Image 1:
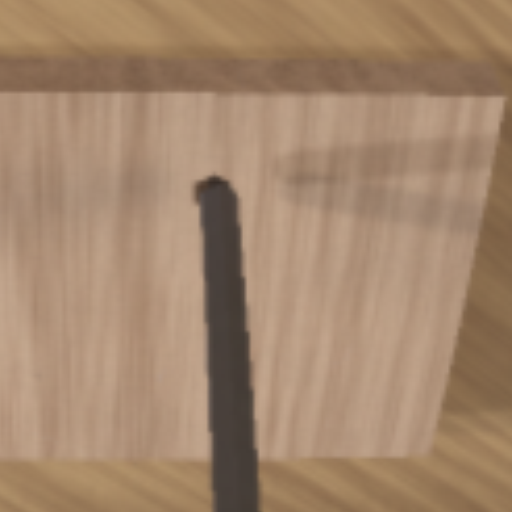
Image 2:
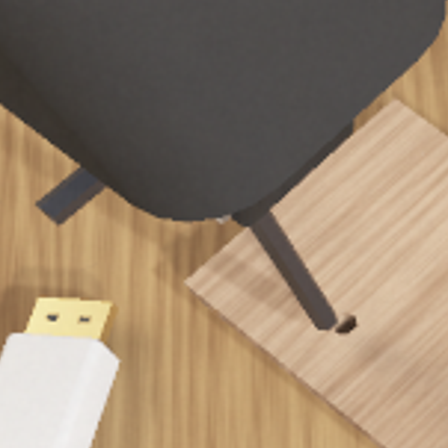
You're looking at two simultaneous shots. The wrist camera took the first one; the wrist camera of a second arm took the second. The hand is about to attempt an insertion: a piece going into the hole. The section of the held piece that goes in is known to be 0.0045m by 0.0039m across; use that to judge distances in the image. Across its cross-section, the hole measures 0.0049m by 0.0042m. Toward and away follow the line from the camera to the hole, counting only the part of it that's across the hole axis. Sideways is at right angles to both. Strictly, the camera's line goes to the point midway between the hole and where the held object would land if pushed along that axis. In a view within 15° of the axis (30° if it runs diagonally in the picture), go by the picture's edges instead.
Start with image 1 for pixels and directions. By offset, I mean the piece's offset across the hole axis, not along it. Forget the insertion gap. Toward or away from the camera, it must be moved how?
Away from the camera

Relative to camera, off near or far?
Near

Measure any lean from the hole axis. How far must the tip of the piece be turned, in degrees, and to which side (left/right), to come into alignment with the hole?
2 degrees, left

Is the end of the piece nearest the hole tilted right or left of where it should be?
right

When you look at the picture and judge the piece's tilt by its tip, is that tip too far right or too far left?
The tip is too far right.
